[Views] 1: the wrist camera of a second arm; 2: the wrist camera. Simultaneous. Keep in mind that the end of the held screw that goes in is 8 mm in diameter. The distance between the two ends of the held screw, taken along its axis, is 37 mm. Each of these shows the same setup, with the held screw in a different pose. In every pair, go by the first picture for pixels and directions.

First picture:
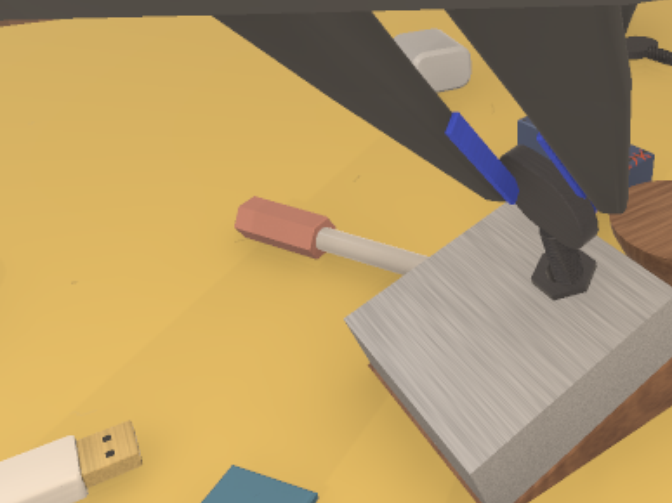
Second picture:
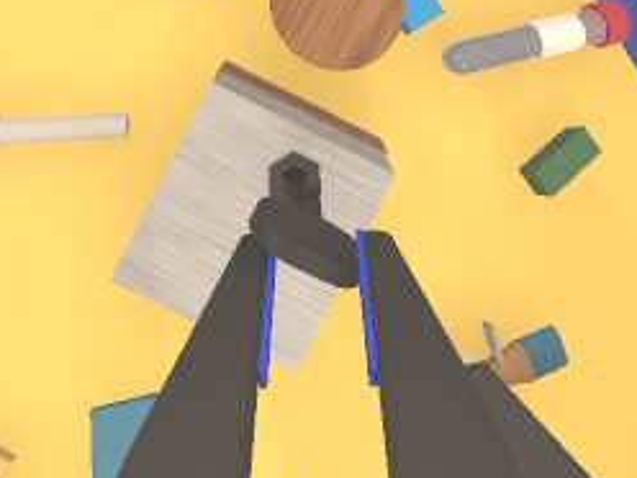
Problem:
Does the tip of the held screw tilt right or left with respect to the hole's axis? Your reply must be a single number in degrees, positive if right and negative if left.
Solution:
0
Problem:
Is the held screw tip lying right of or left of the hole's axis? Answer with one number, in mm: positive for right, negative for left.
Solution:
1.0
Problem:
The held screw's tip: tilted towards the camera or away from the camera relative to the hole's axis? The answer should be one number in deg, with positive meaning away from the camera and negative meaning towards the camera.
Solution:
0

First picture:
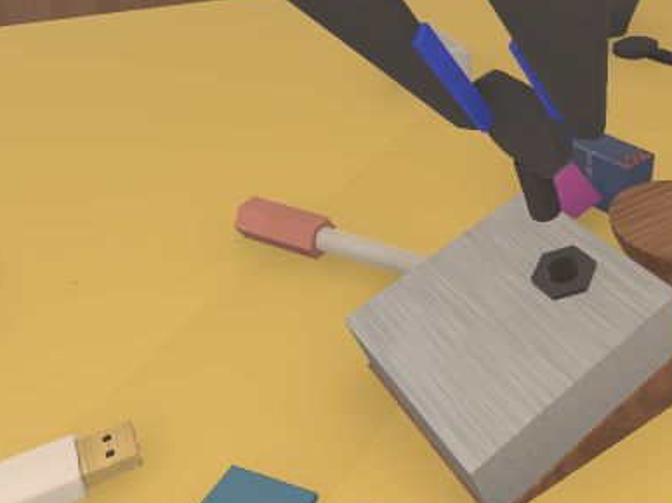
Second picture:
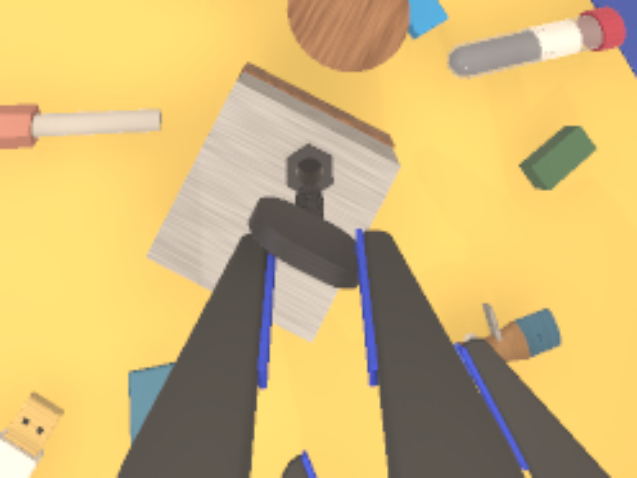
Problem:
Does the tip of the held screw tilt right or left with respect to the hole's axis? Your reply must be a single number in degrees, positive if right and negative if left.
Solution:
0
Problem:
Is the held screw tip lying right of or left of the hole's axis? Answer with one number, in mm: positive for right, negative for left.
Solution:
0.0
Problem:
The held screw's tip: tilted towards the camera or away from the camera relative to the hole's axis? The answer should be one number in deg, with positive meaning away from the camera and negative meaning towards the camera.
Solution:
0

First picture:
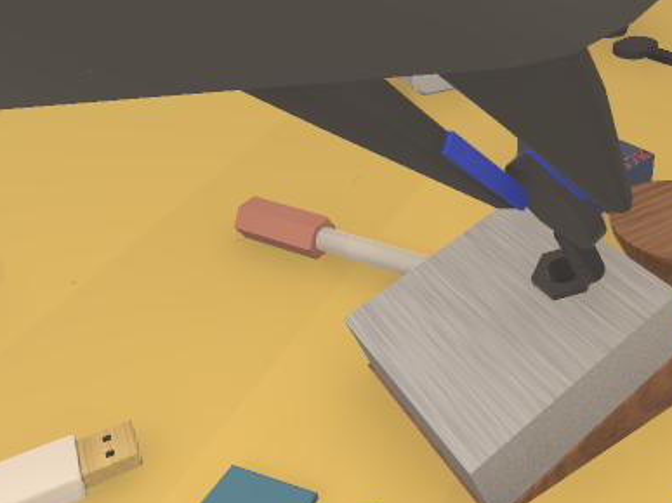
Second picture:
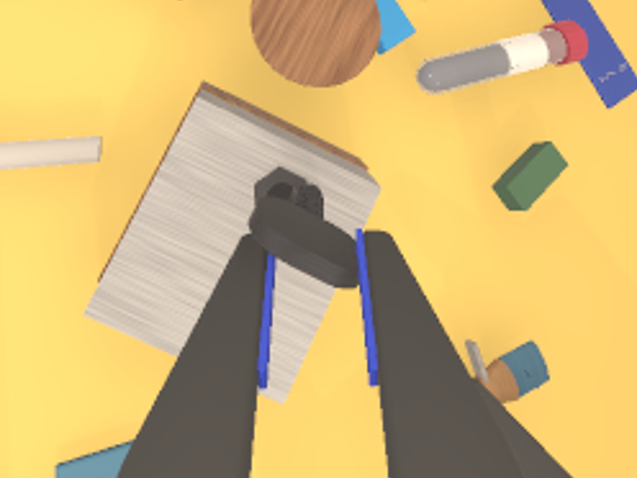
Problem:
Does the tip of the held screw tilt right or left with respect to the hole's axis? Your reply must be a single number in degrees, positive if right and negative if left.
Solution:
9
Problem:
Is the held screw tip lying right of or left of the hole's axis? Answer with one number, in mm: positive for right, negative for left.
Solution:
6.7

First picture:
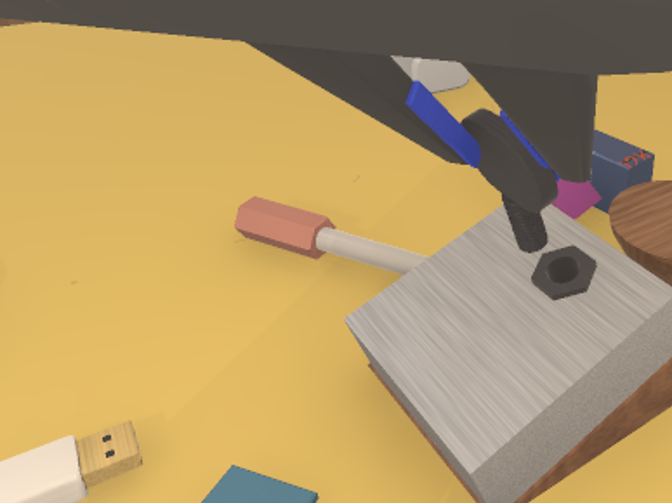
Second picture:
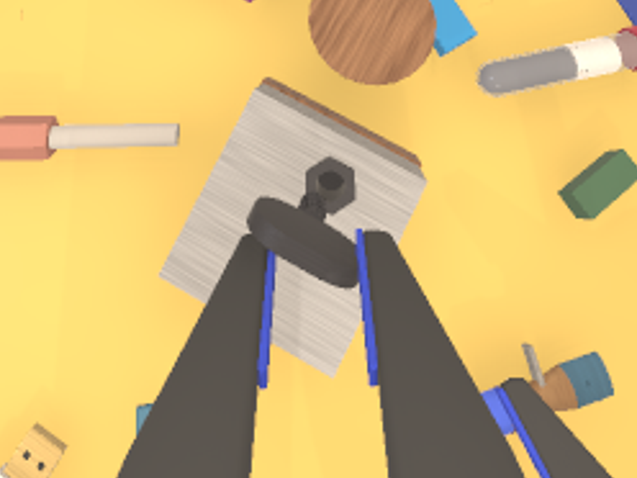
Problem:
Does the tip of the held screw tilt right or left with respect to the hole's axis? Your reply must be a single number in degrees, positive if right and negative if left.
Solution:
0
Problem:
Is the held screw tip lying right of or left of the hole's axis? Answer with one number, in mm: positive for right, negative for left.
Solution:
-5.2
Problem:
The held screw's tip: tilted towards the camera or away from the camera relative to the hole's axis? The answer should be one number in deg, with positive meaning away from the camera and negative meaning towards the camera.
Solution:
0

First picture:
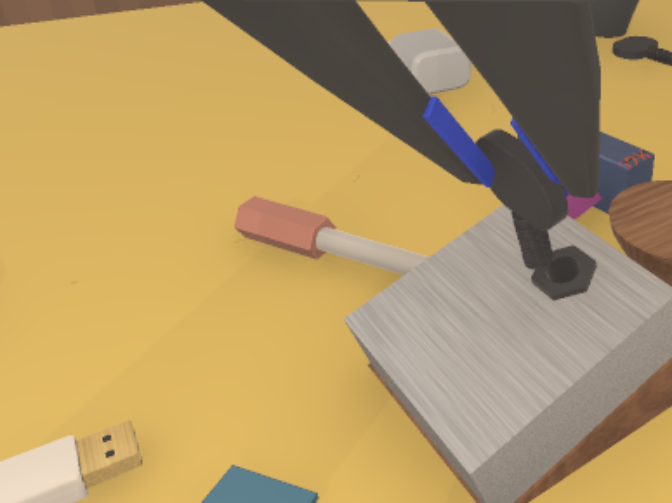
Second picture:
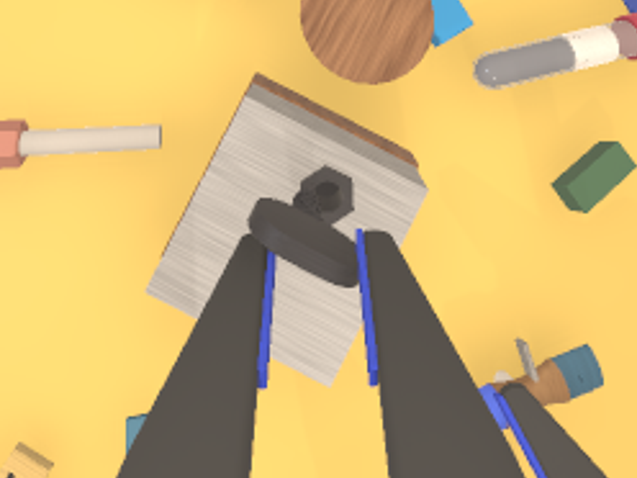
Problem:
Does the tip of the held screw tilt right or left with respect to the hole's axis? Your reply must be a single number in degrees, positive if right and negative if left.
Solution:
-3
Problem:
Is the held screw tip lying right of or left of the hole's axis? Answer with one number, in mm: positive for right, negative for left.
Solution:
-5.2
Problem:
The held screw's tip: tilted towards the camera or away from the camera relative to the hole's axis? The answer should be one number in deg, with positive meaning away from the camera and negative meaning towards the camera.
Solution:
-2

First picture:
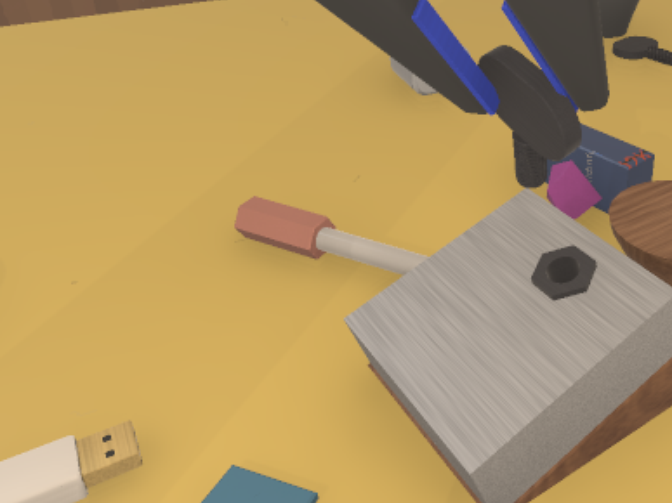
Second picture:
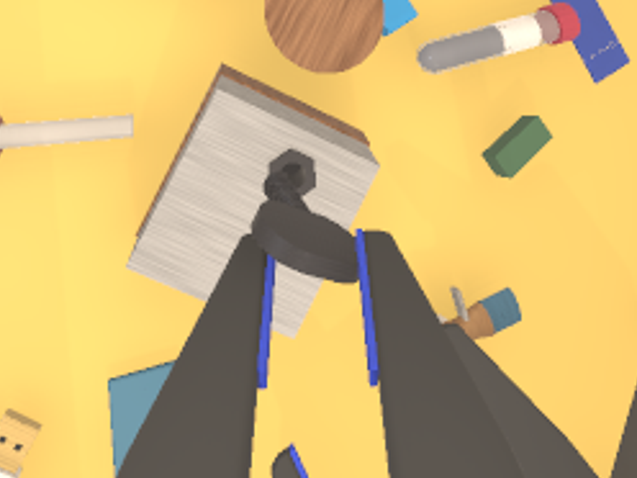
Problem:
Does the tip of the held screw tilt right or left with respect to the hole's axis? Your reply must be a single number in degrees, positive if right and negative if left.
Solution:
-8
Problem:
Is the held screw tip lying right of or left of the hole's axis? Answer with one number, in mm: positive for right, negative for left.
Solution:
-0.9
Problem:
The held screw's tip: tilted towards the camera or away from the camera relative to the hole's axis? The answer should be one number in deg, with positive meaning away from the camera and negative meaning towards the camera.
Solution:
14
